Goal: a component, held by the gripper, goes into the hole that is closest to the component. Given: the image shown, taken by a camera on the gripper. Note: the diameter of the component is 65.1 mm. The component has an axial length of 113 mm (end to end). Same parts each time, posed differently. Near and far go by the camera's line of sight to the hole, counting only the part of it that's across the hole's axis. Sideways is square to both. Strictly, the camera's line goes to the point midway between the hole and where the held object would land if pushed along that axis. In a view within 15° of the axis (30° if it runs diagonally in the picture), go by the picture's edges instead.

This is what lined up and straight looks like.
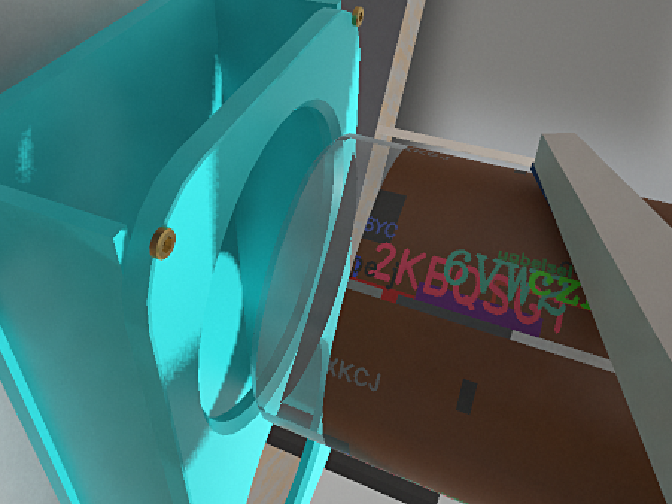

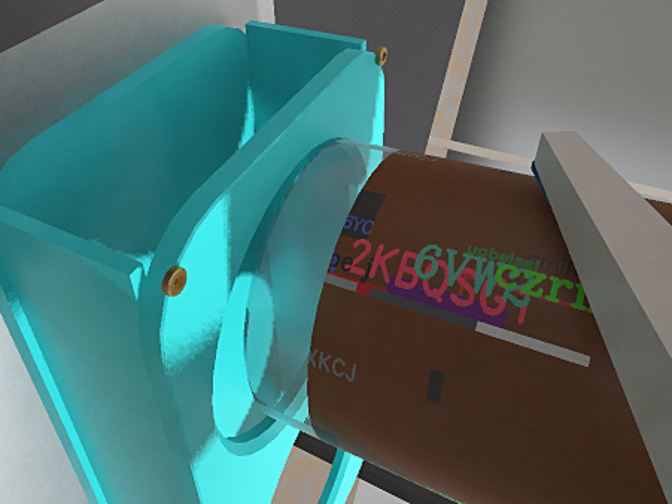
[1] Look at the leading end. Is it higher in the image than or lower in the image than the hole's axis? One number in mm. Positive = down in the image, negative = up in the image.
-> -5.1

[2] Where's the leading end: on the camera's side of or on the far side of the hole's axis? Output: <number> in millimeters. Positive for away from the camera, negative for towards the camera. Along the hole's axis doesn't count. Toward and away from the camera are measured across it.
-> -3.4
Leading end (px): (315, 273)
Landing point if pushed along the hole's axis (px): (307, 270)
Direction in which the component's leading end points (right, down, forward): [-0.86, -0.19, 0.47]

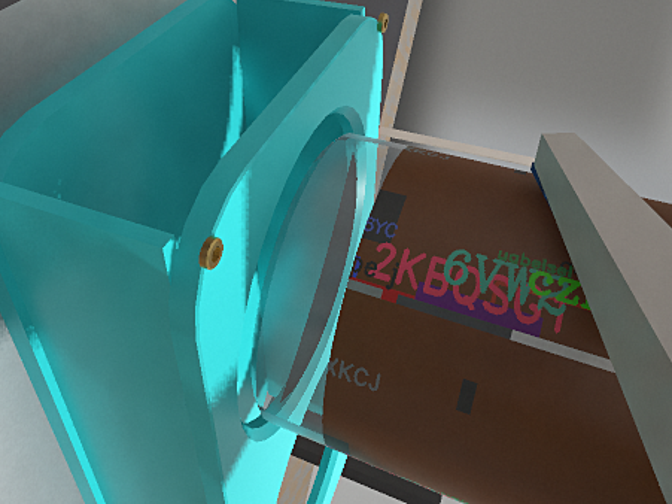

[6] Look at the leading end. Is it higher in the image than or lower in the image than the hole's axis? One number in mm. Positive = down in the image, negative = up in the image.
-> 0.7

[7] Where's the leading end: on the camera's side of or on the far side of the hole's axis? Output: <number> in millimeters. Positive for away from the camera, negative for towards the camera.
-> -2.9
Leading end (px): (312, 271)
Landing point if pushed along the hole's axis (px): (310, 271)
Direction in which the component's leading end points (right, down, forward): [-0.91, -0.22, 0.36]

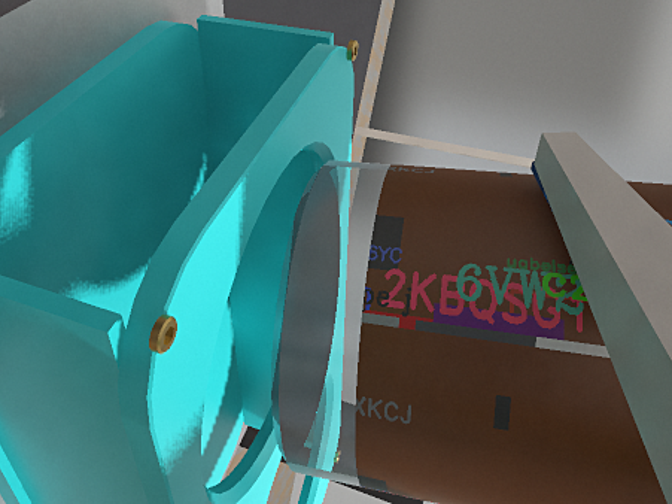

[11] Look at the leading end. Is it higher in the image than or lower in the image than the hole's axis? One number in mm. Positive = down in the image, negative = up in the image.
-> -3.4

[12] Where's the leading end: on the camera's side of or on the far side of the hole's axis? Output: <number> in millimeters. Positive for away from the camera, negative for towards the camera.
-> 3.1
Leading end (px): (312, 306)
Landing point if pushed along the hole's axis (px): (293, 301)
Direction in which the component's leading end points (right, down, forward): [-0.96, -0.06, 0.28]

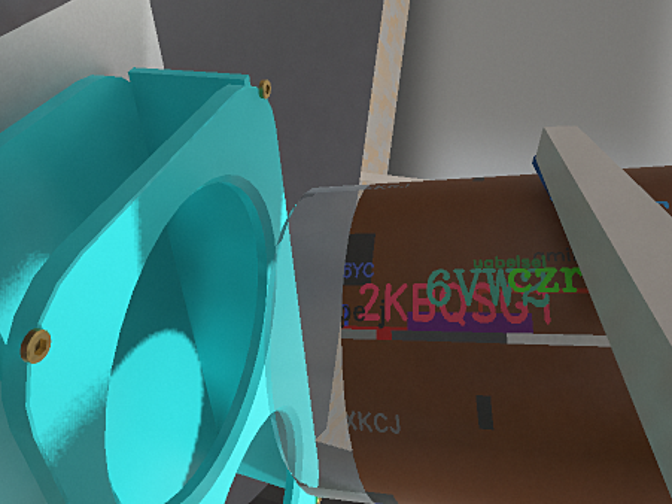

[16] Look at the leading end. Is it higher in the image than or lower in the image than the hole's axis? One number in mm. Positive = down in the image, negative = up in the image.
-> -7.3

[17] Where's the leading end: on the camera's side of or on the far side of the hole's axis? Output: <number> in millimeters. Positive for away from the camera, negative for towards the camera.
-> 5.8
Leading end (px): (318, 331)
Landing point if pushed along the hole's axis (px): (229, 312)
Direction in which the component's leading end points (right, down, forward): [-0.93, 0.08, 0.36]

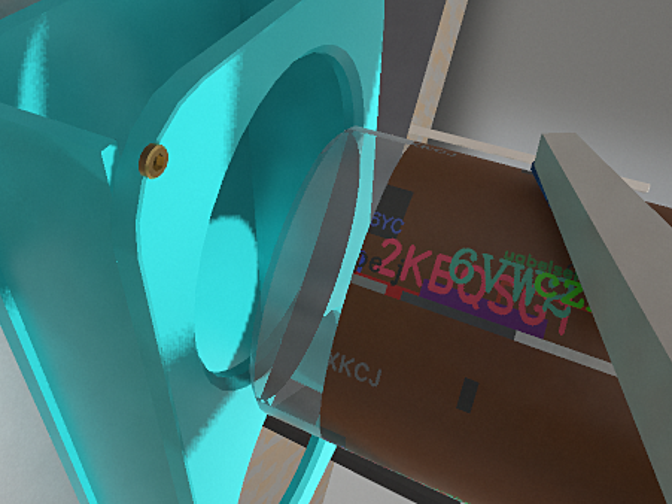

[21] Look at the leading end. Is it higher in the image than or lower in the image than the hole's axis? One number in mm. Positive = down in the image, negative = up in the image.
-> 8.3

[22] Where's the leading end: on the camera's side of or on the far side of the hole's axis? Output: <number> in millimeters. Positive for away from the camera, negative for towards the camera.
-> 7.0
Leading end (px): (313, 263)
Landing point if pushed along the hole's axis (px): (294, 256)
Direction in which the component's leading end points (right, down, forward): [-0.90, -0.26, 0.34]

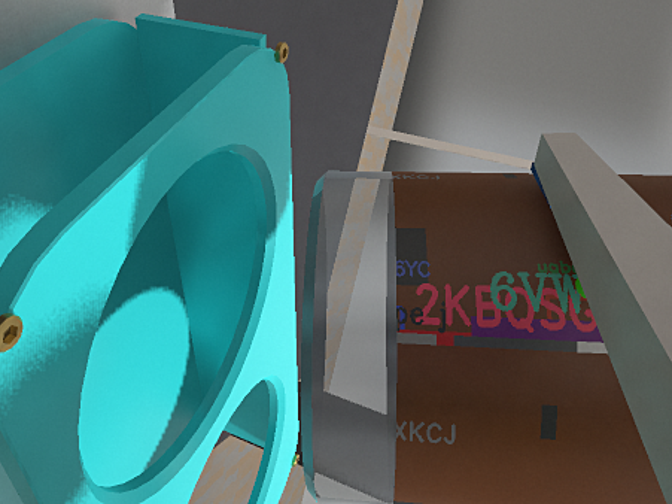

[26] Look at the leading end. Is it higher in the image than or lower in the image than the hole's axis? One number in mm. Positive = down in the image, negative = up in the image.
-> -6.3

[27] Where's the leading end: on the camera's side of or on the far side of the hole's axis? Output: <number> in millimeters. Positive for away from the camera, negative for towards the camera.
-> 3.7
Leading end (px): (316, 325)
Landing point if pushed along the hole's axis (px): (217, 291)
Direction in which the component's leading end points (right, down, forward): [-0.99, -0.01, 0.14]

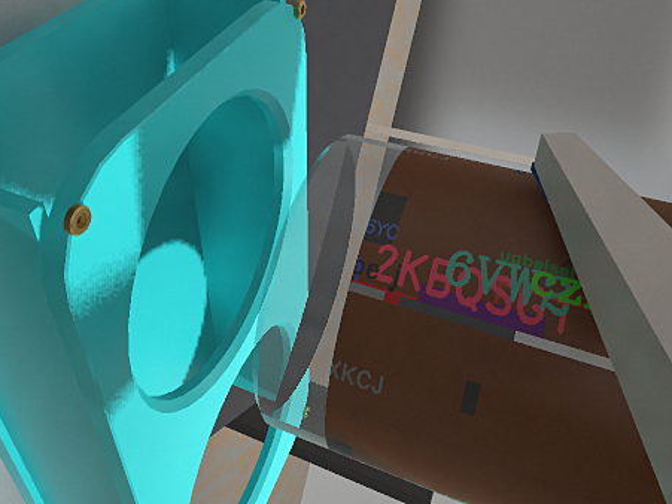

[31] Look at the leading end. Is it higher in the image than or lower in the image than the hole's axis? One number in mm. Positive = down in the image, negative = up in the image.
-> -0.1

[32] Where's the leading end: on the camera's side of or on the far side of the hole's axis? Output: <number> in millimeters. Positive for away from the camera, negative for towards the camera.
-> 0.0
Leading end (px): (312, 273)
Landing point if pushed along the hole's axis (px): (228, 247)
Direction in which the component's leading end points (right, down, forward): [-0.91, -0.21, 0.34]
